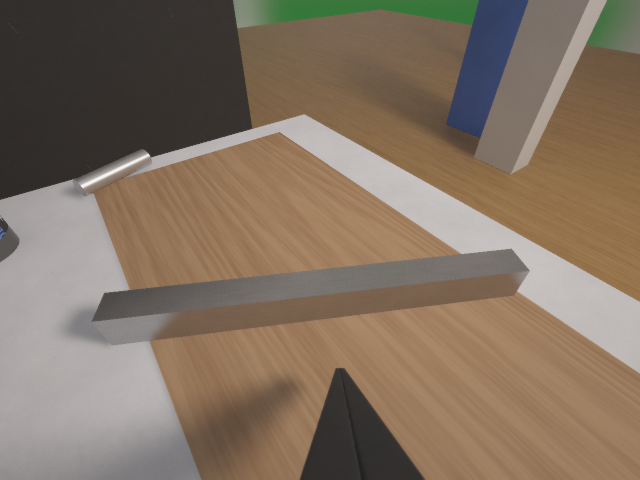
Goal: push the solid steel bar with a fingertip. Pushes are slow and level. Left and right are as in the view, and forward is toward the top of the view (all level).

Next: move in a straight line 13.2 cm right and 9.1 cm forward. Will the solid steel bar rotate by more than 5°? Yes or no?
Yes

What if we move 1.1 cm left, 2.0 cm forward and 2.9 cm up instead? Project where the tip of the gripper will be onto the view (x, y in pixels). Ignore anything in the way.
(318, 309)

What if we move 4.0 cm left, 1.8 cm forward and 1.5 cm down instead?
(268, 355)
